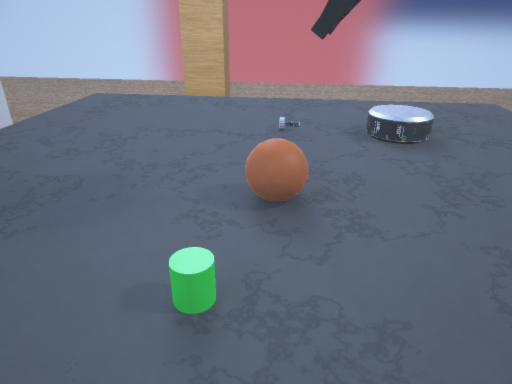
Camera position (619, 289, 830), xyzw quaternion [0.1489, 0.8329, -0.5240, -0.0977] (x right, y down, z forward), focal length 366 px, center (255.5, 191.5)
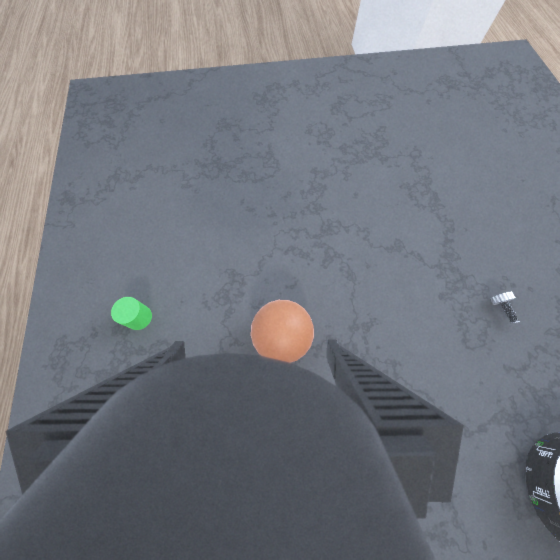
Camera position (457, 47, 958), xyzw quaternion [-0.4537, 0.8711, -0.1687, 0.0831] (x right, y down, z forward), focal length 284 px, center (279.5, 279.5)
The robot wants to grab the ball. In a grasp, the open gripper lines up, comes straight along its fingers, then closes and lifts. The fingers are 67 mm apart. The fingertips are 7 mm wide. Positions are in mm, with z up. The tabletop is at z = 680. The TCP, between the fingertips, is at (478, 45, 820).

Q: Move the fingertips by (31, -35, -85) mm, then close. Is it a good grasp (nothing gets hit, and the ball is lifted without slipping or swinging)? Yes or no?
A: No

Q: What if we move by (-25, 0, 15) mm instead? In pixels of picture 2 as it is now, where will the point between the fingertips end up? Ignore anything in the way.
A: (287, 395)

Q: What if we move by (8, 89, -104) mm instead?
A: (160, 429)

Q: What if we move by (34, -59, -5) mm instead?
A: (310, 240)

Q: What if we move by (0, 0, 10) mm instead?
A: (254, 346)
